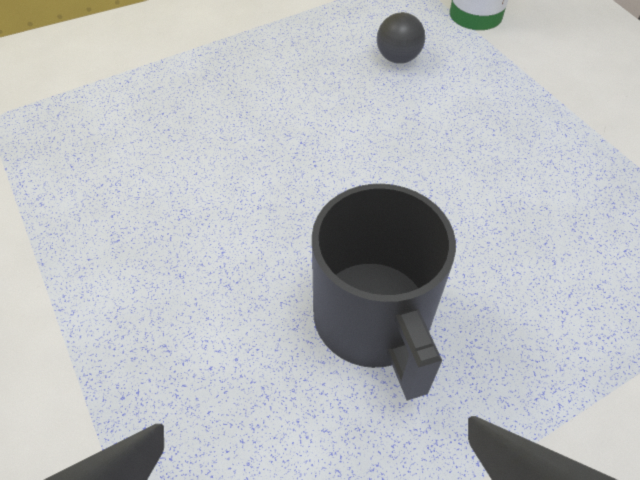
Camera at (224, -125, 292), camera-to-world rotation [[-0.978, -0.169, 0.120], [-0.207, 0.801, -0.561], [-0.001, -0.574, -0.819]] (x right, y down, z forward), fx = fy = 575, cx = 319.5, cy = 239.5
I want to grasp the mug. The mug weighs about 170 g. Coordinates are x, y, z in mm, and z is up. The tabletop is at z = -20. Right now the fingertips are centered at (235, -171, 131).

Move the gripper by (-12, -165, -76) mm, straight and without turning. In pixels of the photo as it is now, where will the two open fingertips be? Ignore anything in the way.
(325, 180) and (479, 177)

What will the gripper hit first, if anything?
Nothing
